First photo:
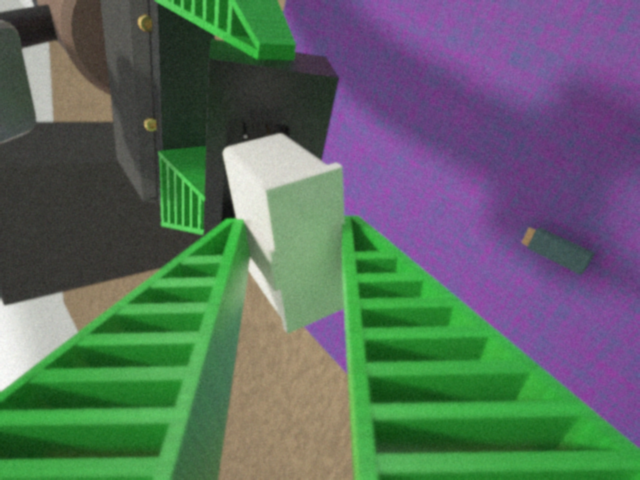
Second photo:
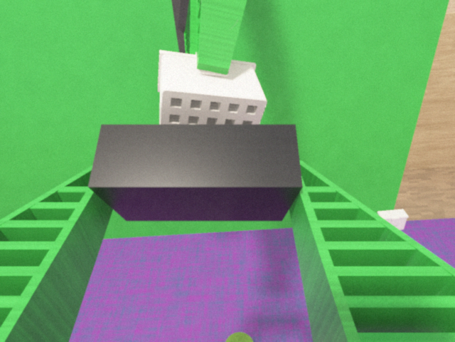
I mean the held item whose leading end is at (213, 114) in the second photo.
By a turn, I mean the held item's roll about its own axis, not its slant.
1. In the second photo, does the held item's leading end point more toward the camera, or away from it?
Toward
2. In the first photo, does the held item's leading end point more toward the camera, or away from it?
Away
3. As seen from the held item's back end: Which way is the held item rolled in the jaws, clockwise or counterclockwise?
Counterclockwise
